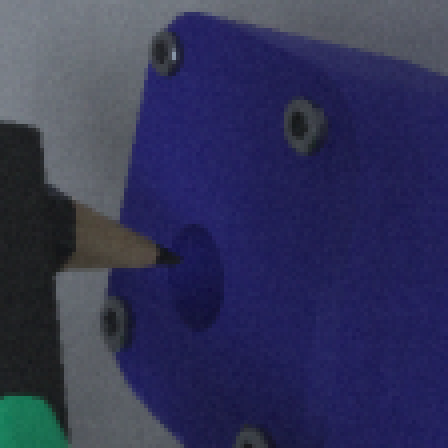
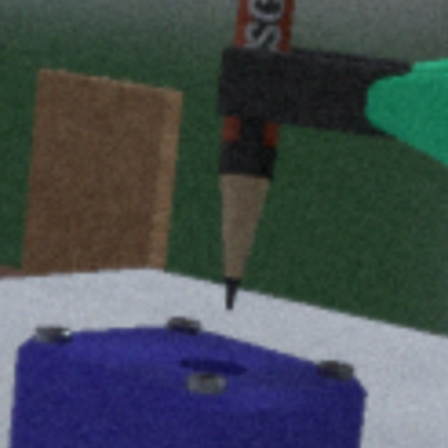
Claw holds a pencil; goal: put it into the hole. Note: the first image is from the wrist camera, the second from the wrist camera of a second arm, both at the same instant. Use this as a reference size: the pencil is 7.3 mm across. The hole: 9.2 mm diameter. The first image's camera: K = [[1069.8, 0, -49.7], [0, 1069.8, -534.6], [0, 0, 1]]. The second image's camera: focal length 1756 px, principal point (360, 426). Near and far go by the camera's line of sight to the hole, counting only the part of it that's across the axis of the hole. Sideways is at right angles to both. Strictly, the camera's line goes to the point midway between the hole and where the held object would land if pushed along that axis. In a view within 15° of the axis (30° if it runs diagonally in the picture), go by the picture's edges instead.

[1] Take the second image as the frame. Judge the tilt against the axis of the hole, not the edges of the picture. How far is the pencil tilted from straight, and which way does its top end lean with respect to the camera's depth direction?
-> 9 degrees, top end away from the camera
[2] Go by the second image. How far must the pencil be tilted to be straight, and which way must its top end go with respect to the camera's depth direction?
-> 9 degrees, top end toward the camera
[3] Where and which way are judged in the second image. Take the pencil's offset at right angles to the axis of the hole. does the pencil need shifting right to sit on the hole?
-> no
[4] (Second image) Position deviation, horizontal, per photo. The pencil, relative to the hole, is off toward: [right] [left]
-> Right
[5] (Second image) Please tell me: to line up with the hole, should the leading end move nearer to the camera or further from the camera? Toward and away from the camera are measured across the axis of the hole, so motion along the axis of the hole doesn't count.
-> nearer
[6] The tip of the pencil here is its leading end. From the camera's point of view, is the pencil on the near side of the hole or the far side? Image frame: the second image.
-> The far side.
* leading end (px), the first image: (179, 260)
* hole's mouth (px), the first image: (195, 276)
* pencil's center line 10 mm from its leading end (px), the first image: (106, 243)
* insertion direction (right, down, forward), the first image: [0.87, 0.35, 0.33]
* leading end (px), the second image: (228, 310)
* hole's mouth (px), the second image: (213, 366)
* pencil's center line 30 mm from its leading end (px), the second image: (257, 75)
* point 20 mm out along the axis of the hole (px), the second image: (231, 208)
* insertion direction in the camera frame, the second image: [-0.13, 0.97, 0.22]
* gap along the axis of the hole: 0.006 m
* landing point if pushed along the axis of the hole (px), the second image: (223, 359)
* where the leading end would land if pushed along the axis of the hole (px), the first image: (229, 267)
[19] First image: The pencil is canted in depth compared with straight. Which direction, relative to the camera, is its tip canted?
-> Away from the camera
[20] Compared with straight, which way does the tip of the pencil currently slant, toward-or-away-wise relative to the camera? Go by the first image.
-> Away from the camera
